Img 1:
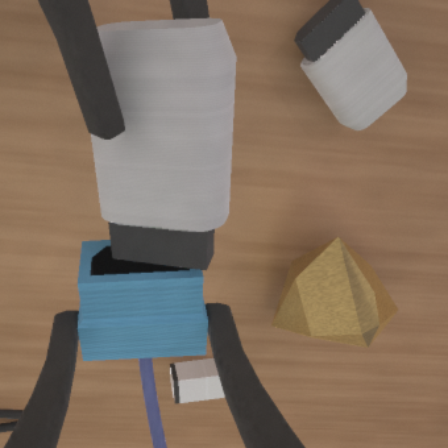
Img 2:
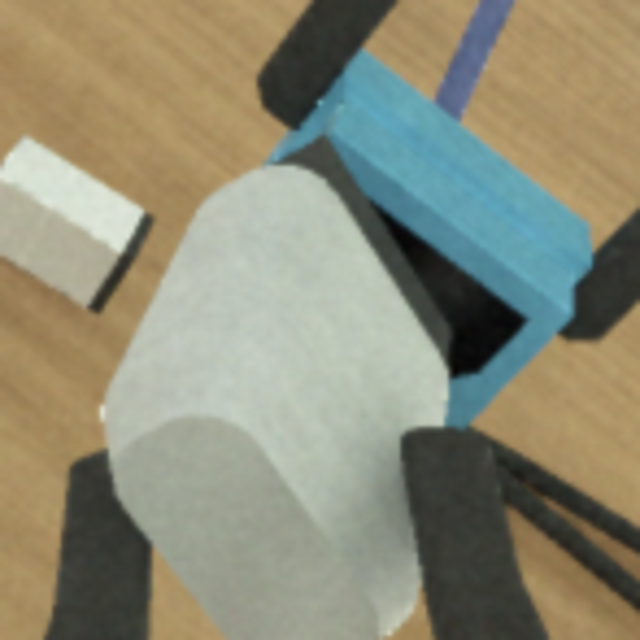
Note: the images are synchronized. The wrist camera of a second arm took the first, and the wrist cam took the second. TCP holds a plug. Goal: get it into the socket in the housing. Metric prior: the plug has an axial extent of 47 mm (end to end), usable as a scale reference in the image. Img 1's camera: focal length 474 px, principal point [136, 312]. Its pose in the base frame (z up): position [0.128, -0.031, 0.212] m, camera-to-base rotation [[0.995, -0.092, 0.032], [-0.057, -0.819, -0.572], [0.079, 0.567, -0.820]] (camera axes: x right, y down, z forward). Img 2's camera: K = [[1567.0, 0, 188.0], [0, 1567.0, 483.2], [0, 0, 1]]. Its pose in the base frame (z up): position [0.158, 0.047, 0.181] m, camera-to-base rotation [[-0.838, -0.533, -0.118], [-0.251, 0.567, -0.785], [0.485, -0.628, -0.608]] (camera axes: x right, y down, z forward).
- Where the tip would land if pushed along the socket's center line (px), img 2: [337, 258]
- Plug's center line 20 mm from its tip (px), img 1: [162, 170]
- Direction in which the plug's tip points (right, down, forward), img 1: [0.08, 0.79, 0.61]
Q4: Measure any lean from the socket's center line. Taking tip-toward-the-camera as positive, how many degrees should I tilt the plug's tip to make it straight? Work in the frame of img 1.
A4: -4 degrees
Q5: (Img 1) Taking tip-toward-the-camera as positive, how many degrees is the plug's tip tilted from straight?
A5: 4 degrees
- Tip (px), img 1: [165, 252]
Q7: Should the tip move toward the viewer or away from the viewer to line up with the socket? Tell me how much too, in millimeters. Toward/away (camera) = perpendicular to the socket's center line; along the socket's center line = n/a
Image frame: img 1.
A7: Toward, 0.8 mm
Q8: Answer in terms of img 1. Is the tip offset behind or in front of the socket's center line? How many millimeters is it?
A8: Behind, 0.8 mm
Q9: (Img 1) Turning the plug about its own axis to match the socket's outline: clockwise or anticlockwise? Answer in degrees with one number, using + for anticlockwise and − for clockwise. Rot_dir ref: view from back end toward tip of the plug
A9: 21
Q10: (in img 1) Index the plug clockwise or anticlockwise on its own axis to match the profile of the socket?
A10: Anticlockwise
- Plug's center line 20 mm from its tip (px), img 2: [305, 365]
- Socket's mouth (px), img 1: [139, 258]
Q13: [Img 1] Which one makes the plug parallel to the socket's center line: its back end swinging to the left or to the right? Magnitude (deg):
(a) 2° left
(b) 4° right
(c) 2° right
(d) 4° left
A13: c
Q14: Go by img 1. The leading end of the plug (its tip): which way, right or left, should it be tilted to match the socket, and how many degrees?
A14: Left, 2°
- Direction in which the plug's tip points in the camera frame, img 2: [0.21, -0.55, 0.81]
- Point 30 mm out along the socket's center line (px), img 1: [132, 132]
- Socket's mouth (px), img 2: [394, 293]
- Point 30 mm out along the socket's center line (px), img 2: [364, 441]
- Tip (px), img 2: [336, 261]
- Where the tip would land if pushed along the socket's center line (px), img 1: [165, 255]
